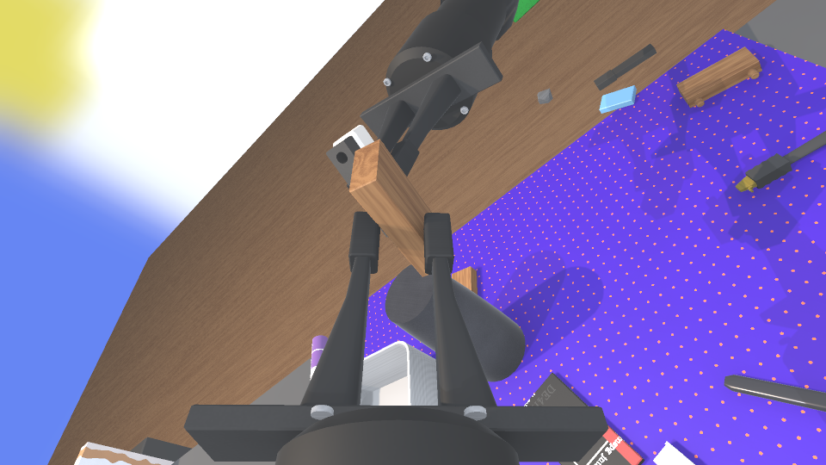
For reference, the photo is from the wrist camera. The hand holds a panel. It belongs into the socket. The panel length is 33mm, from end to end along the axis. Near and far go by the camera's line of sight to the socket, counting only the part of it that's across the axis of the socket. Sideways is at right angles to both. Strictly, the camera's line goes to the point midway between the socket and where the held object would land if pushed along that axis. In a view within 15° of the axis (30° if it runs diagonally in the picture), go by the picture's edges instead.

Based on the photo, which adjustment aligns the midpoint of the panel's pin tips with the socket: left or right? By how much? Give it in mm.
Left, 9.4 mm
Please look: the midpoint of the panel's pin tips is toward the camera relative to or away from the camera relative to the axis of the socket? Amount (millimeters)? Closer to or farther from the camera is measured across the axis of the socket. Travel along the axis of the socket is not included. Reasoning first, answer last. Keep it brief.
Leading end at (402, 179), socket at (366, 191)
Gap along the axis ≈ 13.5 mm
Pushed straight in, it lands at (411, 168)
Its miss has a component of 47.0 px toward the camera
Scale that way ≈ 1.81 px/mm
Offset = 47.0 / 1.81 = 26.0 mm
So: Toward, 26.0 mm
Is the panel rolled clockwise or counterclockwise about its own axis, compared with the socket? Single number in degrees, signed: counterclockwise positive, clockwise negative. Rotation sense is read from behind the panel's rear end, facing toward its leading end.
-8
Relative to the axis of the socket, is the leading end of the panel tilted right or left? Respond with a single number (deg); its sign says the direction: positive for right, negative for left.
-22
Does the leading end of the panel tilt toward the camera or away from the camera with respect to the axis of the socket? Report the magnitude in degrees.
Toward, 2°
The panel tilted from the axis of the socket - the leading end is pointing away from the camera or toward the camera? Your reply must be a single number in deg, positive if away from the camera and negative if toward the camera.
-2
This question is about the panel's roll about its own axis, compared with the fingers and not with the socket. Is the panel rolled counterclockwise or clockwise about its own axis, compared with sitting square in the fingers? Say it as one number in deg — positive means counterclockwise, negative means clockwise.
31
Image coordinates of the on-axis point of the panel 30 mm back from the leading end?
(402, 228)
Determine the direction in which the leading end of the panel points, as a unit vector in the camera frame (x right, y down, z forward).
[-0.01, -0.71, 0.71]
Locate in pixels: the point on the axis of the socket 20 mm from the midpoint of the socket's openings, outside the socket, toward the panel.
(349, 209)
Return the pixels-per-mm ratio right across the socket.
2.1
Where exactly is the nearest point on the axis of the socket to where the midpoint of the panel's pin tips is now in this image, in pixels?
(355, 203)
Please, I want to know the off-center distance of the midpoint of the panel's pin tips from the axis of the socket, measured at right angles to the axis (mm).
27.6 mm
